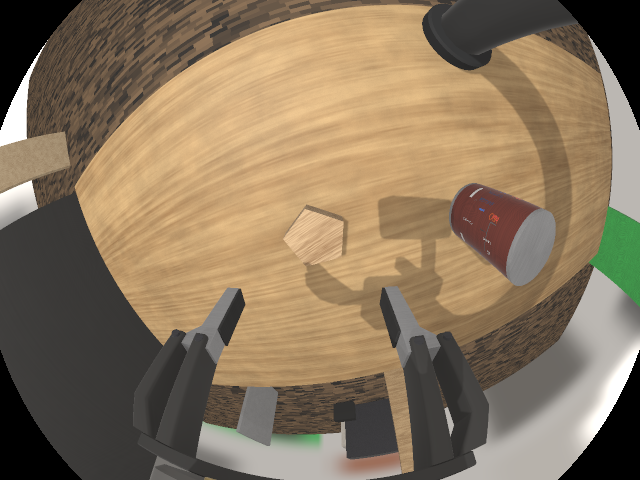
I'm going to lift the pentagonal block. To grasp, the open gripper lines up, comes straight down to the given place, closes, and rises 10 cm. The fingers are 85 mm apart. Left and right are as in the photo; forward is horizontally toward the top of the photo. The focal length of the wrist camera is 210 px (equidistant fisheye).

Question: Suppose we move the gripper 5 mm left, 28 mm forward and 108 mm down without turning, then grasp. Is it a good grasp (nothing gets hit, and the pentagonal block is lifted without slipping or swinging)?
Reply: No

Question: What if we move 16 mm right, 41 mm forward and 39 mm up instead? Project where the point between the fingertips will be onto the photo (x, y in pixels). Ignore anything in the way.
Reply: [349, 280]

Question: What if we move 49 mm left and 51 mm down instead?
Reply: [255, 256]
